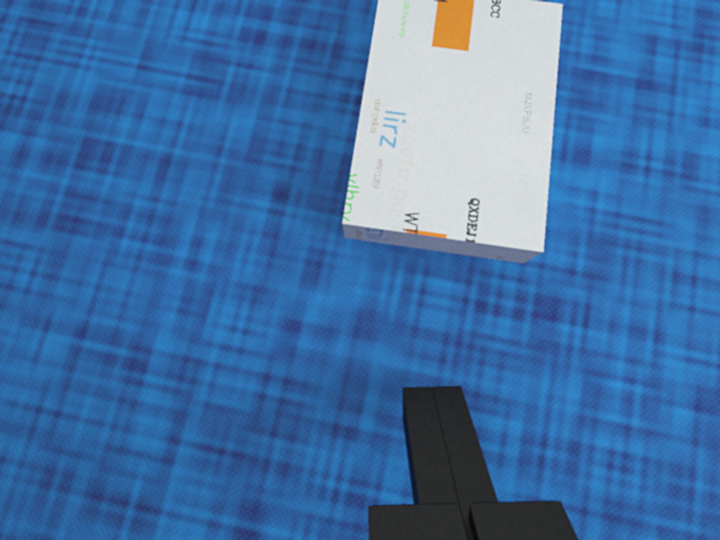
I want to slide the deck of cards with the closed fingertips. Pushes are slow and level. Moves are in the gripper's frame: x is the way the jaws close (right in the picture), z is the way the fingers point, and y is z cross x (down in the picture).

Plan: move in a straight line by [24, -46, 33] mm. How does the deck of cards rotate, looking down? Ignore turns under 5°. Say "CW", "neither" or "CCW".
CCW

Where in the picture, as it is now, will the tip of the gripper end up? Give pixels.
[497, 211]

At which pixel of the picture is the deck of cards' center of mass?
[452, 122]

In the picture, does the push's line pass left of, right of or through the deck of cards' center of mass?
Right of it

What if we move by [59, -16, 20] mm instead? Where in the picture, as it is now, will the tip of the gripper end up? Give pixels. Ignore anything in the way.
[605, 310]
